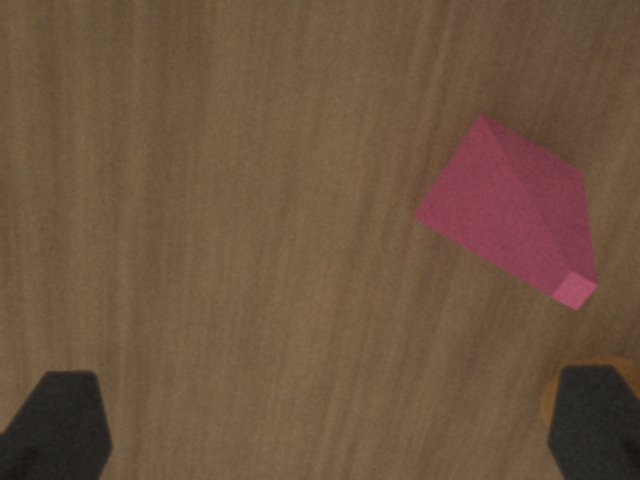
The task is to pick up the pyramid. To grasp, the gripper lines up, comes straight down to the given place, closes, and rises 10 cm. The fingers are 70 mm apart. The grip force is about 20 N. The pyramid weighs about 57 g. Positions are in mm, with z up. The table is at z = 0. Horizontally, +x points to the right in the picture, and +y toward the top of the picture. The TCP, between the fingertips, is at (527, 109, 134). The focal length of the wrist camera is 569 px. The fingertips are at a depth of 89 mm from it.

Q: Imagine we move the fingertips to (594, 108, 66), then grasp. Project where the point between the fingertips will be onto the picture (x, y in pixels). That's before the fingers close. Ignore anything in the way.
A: (577, 236)

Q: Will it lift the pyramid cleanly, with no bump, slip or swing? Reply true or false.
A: false
